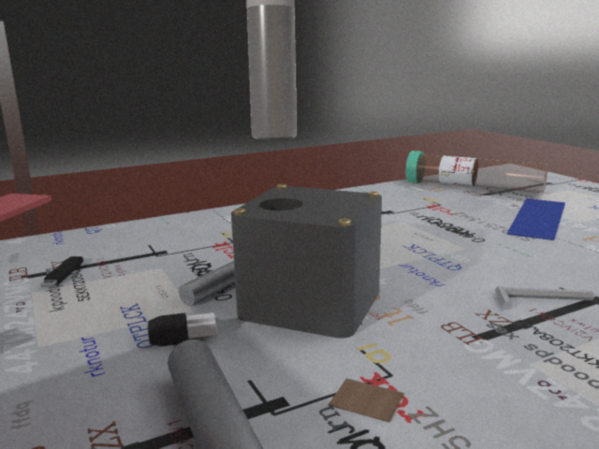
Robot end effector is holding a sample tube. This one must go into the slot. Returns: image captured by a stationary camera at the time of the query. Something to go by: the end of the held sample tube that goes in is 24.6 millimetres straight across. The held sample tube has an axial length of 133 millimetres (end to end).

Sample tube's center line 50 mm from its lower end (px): [271, 41]
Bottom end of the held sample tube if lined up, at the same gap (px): [278, 137]
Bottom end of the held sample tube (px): [274, 137]
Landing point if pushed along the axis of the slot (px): [276, 204]
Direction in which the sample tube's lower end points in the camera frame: [0.02, 0.97, 0.24]
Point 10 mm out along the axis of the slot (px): [280, 187]
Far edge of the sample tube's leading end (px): [274, 135]
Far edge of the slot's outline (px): [280, 198]
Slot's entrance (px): [280, 204]
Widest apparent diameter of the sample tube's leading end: 40 px
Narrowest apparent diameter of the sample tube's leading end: 3 px
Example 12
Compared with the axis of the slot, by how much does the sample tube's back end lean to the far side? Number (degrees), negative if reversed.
4
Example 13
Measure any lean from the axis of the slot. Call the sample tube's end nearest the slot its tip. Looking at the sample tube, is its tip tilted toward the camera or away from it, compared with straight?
toward
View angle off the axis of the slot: 74°
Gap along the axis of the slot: 38.0 mm
